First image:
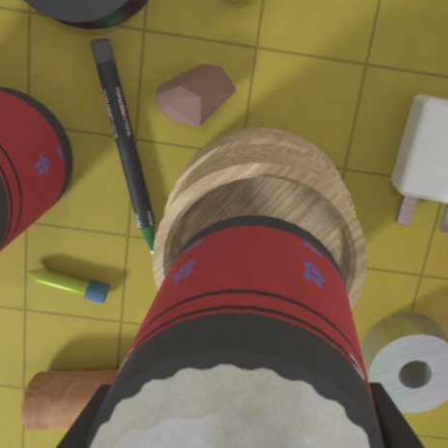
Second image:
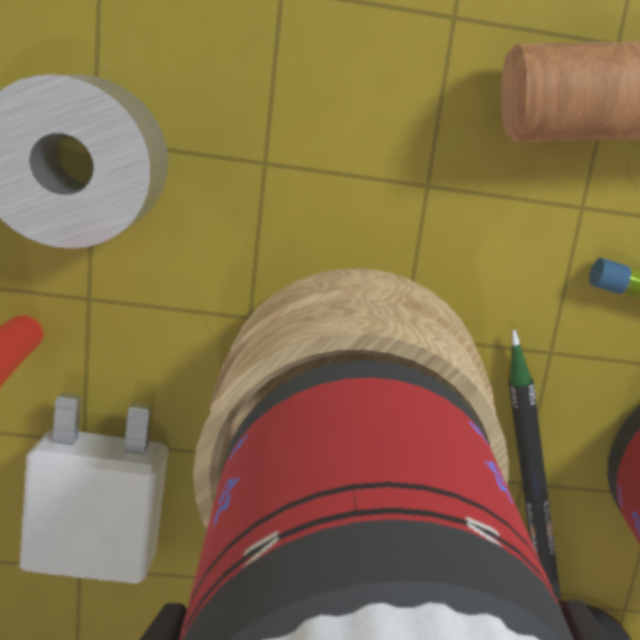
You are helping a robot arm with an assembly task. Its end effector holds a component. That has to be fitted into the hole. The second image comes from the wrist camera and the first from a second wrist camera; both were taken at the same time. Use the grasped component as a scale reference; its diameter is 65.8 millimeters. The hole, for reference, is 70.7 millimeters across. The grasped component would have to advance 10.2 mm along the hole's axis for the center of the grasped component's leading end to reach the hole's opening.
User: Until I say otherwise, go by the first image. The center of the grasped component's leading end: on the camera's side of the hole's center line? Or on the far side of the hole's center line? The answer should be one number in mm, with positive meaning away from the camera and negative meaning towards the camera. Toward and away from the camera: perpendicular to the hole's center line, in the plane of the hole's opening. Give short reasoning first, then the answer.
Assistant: The first image: leading end at (255, 296), hole at (259, 265)
The second image: leading end at (359, 479), hole at (353, 481)
Let g be the gap along the axis, d the offset away from the first image's camera, and s the offset to the right in the first image
s ≈ -1.5 mm
In the first image it looks 11.0 mm out along the axis: 0.48 g + 0.88 d + 0.01 s = 11.0
In the second image it looks -0.3 mm out along the axis: 0.54 g - 0.84 d + 0.02 s = -0.3
Solving: g = 10.3 mm, d = 6.9 mm
So: +6.9
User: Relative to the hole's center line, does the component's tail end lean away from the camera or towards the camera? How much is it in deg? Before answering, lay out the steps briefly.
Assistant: Leading end at (255, 296)
50 mm back along its center line: (243, 400)
If it were straight, that would be at (253, 403)
The difference has a component of 2.1 px towards the camera
At about 3.12 px/mm, that's 2.1 / 3.12 = 0.7 mm
Its tail end leans asin(0.7 / 50) = 1° that way, so its leading end points away from the camera
So: towards, 1°
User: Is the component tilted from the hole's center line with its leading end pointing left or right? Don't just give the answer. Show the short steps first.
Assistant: Leading end at (255, 296)
50 mm back along its center line: (243, 400)
If it were straight, that would be at (253, 403)
The difference has a component of 9.5 px left
At about 3.8 px/mm, that's 9.5 / 3.8 = 2.5 mm
Its tail end leans asin(2.5 / 50) = 3° that way, so its leading end points right
So: right
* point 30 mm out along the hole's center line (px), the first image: (259, 312)
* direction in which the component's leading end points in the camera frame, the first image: [0.05, -0.25, 0.97]
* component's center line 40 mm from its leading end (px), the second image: (369, 600)
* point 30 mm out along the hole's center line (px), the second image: (352, 558)
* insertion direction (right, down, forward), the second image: [-0.07, -0.26, 0.96]
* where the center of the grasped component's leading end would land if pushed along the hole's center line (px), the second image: (359, 457)
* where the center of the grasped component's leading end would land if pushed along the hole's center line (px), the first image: (255, 281)
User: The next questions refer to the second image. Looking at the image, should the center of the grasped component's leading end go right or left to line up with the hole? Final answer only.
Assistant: left
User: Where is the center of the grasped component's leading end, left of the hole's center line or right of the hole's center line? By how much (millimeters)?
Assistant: right, 1.4 mm
